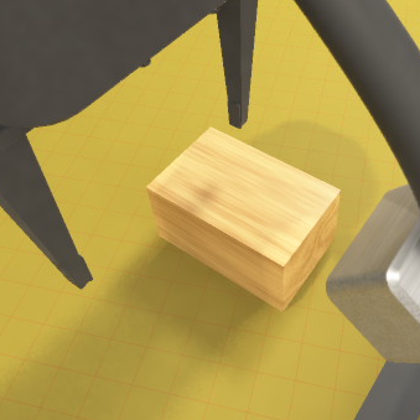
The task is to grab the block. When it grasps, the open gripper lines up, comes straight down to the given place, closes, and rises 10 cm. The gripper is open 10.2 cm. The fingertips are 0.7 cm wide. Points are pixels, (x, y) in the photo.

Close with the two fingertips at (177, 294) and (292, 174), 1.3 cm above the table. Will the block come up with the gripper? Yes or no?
Yes
